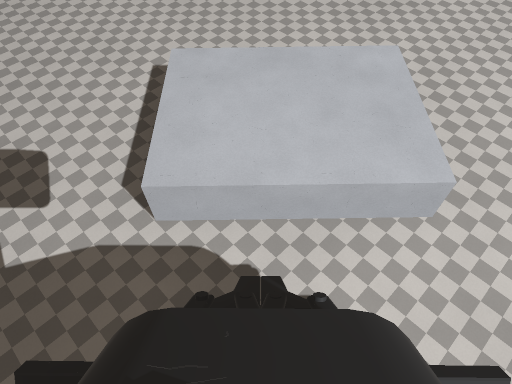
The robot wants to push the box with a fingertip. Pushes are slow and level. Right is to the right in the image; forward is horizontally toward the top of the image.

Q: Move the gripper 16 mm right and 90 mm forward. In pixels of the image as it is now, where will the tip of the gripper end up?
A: (287, 140)

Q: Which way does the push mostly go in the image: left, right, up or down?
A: up

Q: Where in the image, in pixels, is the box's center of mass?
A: (288, 124)

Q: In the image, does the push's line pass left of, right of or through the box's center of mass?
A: Through it

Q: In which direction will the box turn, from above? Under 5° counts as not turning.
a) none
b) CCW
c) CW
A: a

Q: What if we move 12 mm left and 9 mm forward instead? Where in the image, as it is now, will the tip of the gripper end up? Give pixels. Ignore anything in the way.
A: (233, 277)

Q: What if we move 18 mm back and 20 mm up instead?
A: (261, 326)
